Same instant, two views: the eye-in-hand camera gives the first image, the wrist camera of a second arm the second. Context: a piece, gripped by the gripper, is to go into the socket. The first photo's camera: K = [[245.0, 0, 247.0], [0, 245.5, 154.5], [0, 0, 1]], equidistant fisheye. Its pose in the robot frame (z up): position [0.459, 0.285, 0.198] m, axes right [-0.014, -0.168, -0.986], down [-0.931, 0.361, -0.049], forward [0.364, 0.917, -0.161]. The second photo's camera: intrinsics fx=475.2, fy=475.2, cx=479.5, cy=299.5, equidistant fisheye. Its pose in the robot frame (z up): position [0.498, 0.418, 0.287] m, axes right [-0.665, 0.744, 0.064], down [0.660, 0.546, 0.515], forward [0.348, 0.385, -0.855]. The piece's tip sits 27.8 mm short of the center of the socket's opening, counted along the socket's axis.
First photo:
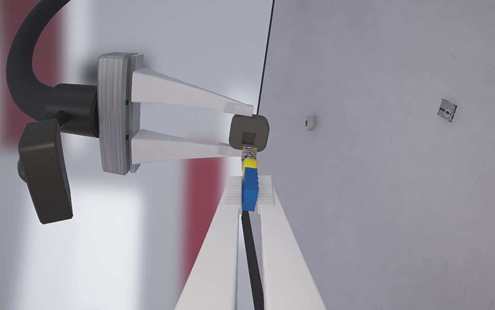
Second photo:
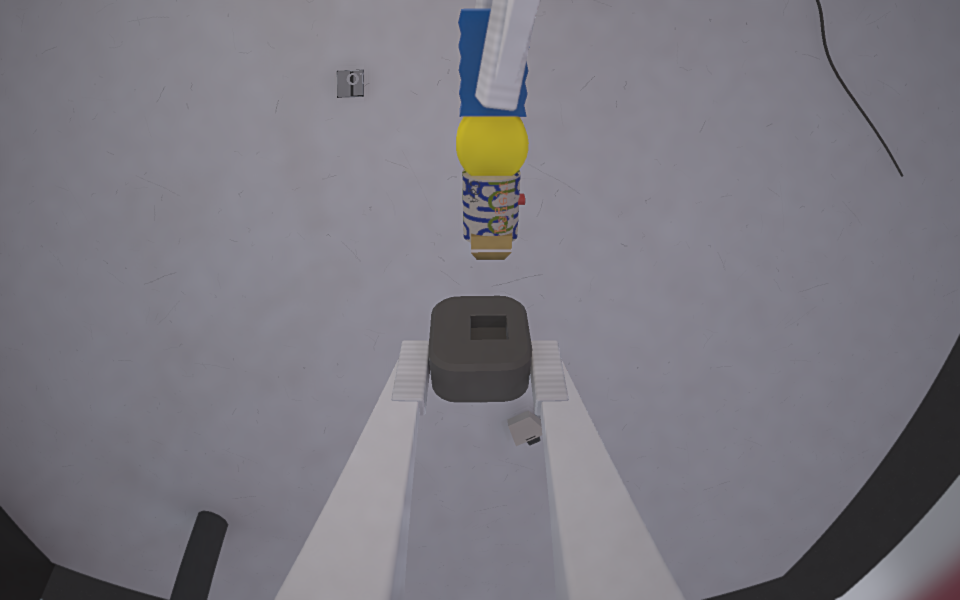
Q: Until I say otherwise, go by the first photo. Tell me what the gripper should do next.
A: It's lined up and straight, so guide it straight in.

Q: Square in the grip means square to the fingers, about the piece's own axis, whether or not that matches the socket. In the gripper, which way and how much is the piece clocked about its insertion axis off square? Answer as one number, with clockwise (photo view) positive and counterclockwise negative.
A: 10°

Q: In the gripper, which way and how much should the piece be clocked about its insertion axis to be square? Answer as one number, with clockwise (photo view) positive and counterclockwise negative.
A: -10°

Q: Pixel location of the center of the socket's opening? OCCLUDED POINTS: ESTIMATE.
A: (248, 138)

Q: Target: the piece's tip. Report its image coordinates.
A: (248, 151)

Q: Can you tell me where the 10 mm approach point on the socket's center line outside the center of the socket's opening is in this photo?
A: (248, 143)

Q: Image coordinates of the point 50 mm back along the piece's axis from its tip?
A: (249, 185)

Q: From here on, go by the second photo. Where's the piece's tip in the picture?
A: (490, 252)

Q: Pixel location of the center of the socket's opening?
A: (489, 326)

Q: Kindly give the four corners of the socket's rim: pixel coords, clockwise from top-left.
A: (470, 315), (506, 314), (508, 338), (471, 339)

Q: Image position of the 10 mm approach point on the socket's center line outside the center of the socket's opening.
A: (489, 302)

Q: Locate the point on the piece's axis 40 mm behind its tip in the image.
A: (492, 114)

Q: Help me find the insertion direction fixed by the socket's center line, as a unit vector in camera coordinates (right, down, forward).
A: [0.00, 0.79, 0.62]

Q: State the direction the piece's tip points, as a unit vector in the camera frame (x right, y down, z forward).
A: [0.00, 0.79, 0.62]

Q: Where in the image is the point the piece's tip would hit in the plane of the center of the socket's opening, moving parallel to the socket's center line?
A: (489, 326)

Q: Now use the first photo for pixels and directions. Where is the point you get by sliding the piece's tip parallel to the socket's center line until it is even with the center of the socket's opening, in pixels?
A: (248, 138)

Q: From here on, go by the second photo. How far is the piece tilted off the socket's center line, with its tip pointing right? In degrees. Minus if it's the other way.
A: 0
